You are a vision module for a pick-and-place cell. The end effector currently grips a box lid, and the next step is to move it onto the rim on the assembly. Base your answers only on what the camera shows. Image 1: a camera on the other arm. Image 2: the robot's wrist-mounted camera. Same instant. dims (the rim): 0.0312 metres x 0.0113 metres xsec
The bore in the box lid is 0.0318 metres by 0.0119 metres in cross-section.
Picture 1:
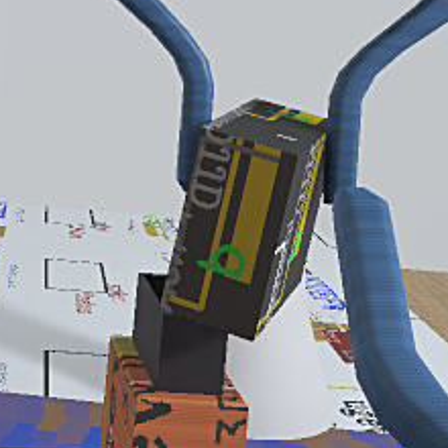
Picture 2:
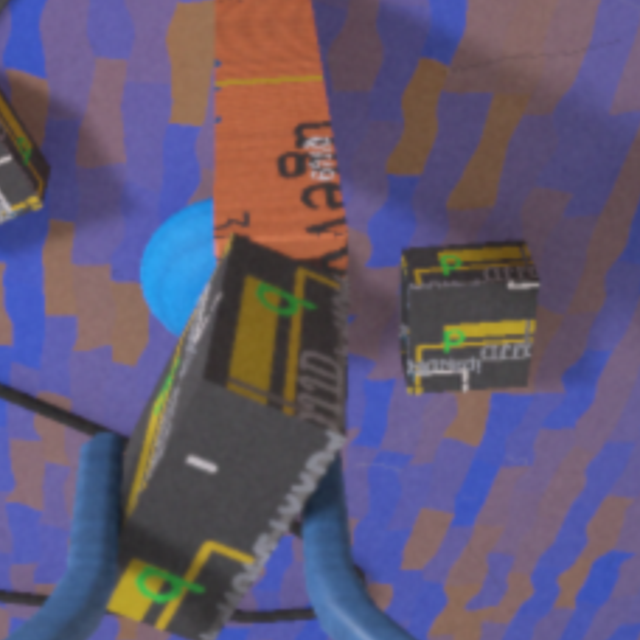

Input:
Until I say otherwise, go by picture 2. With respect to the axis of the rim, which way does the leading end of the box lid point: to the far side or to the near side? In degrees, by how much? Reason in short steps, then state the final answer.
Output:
Leading end at (234, 359)
30 mm back along its center line: (207, 520)
If it were straight, that would be at (238, 547)
The difference has a component of 25.0 px to the near side
At about 5.72 px/mm, that's 25.0 / 5.72 = 4.4 mm
Its rear end leans asin(4.4 / 30) = 8° that way, so its leading end points to the far side
=> Far side, 8°

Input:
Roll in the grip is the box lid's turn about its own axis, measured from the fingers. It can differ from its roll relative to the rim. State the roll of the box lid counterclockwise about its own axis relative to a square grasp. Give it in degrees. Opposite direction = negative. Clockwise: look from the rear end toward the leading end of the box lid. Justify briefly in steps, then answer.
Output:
Across its leading end, its midline runs from (179, 336) to (288, 382)
Square in the fingers, that would run from (175, 355) to (294, 363)
So it's rolled about 23° clockwise
=> -23

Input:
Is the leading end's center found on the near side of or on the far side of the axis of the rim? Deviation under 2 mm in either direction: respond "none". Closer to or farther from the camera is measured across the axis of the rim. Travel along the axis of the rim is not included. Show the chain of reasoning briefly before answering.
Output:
Picture 2: leading end at (234, 359), rim at (288, 402)
Picture 1: leading end at (234, 295), rim at (181, 293)
Let g be the gap along the axis, d the offset away from picture 2's camera, and s the offset to the right in picture 2
s ≈ -7.1 mm
In picture 2 it looks -6.0 mm out along the axis: 0.72 g + 0.69 d + 0.02 s = -6.0
In picture 1 it looks 0.6 mm out along the axis: 0.98 g + 0.21 d - 0.04 s = 0.6
Solving: g = 2.8 mm, d = -11.4 mm
=> Near side

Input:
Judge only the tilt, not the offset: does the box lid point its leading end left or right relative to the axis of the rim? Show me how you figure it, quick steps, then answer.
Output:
Leading end at (234, 359)
30 mm back along its center line: (207, 520)
If it were straight, that would be at (238, 547)
The difference has a component of 28.9 px left
At about 9.1 px/mm, that's 28.9 / 9.1 = 3.2 mm
Its rear end leans asin(3.2 / 30) = 6° that way, so its leading end points right
=> Right

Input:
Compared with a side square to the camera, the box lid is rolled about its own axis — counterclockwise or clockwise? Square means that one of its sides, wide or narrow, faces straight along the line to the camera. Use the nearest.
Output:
Clockwise

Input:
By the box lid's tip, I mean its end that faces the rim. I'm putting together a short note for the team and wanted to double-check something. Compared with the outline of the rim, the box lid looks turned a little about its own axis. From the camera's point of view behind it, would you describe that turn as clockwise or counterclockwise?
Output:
Clockwise

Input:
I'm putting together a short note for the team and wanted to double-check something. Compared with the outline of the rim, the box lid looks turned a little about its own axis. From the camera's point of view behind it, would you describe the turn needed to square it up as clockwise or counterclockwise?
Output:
Counterclockwise

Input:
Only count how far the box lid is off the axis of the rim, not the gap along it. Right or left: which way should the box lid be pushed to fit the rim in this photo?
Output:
It should be pushed to the right.

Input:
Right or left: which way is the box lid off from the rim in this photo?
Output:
It's off to the left.
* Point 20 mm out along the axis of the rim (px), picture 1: (191, 182)
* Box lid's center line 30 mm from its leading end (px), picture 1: (274, 128)
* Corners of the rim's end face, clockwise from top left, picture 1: (138, 272), (196, 276), (229, 318), (163, 313)
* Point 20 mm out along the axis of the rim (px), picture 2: (296, 517)
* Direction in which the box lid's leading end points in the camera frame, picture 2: [0.12, -0.49, 0.86]
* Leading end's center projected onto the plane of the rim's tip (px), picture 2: (234, 344)
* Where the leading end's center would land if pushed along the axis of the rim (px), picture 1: (232, 312)

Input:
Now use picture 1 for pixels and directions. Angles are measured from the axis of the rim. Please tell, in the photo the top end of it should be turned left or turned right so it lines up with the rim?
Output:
left

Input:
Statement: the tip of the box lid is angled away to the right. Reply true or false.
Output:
false
